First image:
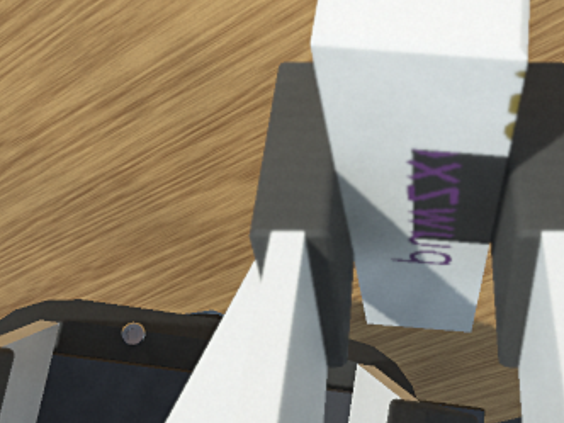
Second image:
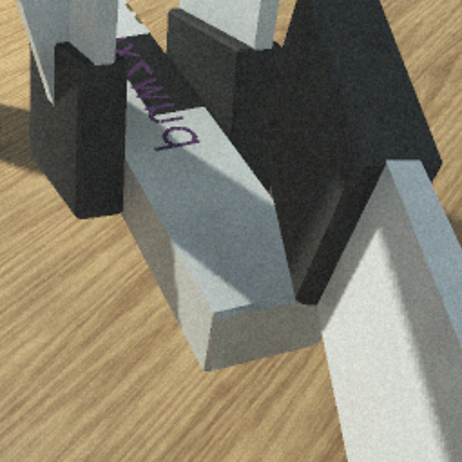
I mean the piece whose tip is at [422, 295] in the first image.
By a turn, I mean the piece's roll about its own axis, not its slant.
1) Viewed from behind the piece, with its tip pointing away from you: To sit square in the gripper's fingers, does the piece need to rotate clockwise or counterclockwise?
counterclockwise
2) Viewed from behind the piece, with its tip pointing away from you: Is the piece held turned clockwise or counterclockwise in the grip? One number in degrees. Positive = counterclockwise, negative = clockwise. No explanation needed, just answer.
-5
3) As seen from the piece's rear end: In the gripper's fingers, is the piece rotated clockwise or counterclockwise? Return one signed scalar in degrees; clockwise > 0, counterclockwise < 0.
5
